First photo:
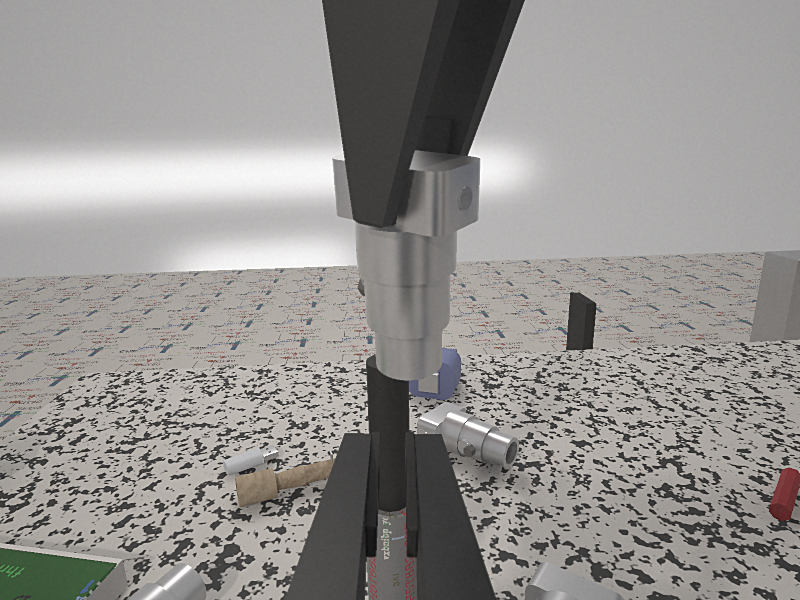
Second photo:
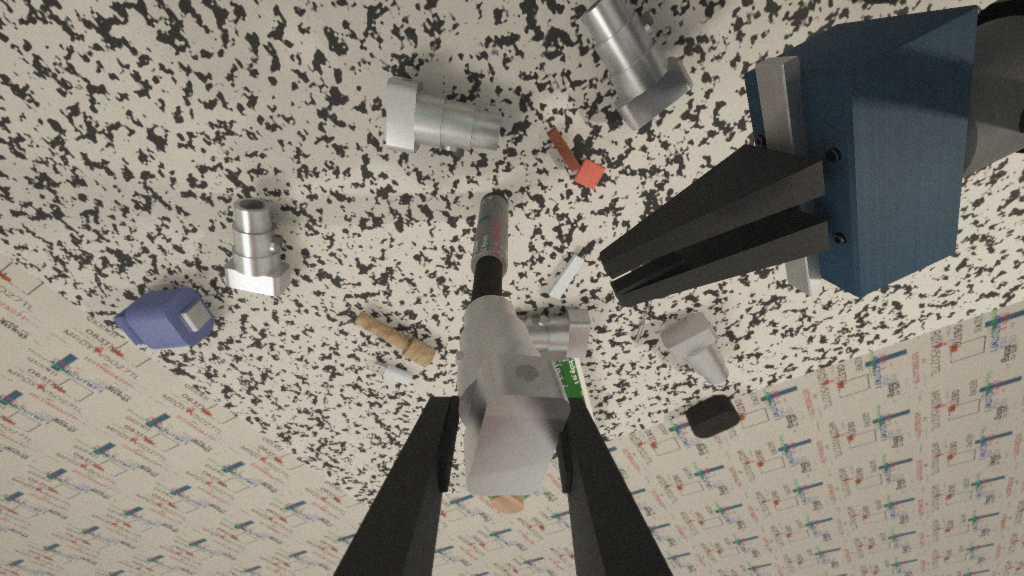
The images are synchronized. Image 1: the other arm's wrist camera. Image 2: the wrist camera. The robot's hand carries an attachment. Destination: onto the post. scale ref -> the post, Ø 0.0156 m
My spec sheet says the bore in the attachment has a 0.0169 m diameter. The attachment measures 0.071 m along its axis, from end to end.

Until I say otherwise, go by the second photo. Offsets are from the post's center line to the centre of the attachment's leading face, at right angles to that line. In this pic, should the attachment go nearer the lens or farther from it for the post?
Farther
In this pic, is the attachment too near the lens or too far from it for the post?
Too near
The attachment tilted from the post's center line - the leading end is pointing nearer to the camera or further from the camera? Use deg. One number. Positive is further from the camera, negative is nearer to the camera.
4
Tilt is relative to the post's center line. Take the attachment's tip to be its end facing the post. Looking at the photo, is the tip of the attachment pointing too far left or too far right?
It's pointing too far left.
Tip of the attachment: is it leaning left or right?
Left.
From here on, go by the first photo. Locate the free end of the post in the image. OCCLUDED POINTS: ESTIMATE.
[387, 360]
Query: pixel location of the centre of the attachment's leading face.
[409, 362]
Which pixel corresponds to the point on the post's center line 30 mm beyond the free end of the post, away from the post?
[385, 281]
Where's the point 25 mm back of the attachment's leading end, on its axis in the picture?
[407, 298]
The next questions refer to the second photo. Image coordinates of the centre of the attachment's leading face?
[489, 317]
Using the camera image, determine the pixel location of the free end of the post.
[483, 332]
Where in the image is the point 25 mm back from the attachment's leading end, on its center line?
[496, 352]
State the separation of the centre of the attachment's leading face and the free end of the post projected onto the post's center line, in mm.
2
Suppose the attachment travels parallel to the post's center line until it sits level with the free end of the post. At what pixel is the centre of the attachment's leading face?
[490, 314]
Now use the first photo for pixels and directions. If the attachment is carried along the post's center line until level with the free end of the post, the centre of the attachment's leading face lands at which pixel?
[409, 368]
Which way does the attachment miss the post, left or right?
right
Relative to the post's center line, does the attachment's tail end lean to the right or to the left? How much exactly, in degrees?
1° left
